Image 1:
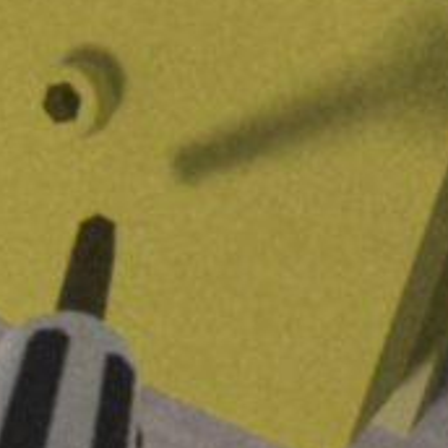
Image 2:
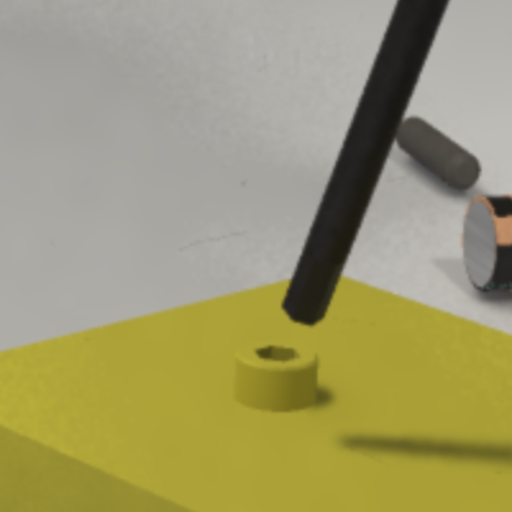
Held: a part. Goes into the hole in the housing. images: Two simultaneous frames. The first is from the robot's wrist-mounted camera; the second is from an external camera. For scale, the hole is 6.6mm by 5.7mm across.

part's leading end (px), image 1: (97, 232)
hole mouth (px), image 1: (61, 102)
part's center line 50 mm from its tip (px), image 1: (67, 369)
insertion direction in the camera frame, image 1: [0.41, -0.10, 0.91]
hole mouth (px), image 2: (277, 353)
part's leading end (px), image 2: (301, 314)
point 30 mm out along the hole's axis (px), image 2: (290, 139)
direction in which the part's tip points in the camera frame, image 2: [-0.34, 0.77, 0.54]
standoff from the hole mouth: 12.2 mm
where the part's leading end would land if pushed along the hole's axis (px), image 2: (296, 403)
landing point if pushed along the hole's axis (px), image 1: (132, 218)

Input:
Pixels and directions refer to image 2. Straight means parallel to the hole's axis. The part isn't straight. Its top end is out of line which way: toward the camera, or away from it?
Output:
toward

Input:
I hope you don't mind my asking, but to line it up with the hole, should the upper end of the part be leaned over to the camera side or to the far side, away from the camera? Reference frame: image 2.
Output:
Far side

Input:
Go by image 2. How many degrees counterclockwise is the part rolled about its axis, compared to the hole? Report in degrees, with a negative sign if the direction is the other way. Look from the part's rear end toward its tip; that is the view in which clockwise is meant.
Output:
+16

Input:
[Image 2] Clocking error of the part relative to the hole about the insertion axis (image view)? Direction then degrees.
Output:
CCW 16 deg

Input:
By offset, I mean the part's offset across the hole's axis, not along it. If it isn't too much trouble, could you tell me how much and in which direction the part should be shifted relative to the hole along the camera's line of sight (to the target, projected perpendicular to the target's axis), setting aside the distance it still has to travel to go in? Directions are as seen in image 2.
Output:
19.2 mm away from the camera

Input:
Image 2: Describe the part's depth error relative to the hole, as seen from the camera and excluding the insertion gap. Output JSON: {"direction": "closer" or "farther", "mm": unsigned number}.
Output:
{"direction": "closer", "mm": 19.2}

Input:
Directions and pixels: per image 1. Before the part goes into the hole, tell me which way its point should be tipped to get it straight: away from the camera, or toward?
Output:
Toward

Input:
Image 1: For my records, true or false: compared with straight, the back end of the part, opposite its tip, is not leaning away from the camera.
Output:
True
